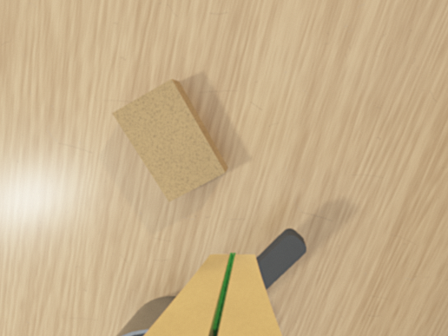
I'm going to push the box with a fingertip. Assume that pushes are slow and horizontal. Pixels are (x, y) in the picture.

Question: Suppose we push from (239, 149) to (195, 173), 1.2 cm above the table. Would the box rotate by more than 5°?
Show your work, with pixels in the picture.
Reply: In the picture, it goes mostly left.
The center of mass is at (174, 142).
The push's line passes below the center of mass.
Pushing left, below the center of mass, turns it clockwise.
Answer: Yes.
